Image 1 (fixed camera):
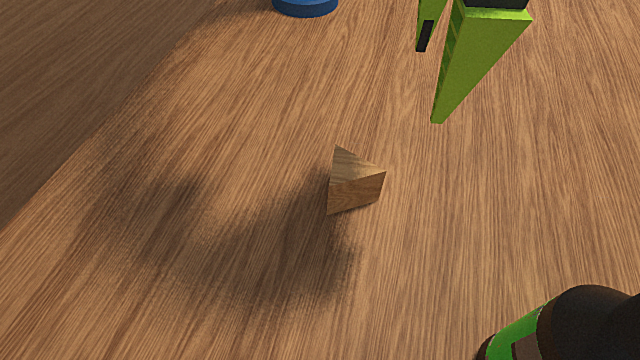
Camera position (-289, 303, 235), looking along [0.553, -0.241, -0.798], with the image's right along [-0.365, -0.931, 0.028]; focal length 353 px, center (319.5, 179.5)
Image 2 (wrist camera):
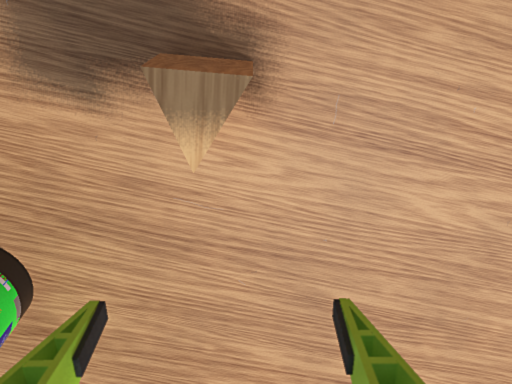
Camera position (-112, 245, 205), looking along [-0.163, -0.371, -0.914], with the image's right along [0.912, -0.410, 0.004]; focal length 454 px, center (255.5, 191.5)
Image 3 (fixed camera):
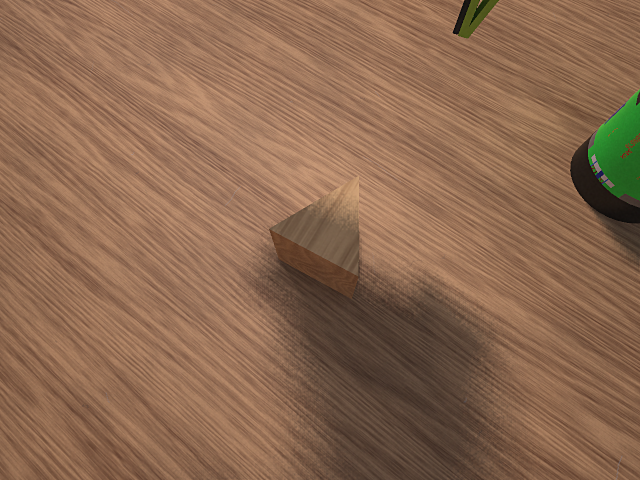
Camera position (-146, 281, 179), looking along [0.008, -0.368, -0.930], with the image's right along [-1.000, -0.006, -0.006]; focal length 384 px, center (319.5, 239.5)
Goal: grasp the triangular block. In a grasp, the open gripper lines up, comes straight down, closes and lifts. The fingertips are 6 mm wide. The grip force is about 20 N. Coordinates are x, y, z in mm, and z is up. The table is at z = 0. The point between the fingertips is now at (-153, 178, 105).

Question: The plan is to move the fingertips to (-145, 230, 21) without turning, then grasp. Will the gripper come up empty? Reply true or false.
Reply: false

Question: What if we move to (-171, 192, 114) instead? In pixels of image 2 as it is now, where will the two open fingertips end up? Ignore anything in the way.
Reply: (6, 312) and (252, 310)

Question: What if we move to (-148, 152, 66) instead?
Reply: (188, 288) and (353, 286)

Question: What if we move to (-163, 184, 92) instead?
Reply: (80, 276) and (286, 274)

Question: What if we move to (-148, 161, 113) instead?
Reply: (147, 368) and (376, 365)

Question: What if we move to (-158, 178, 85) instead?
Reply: (113, 272) and (307, 271)

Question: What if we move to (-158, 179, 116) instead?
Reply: (74, 339) and (319, 336)

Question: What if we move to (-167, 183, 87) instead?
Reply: (75, 273) and (273, 271)
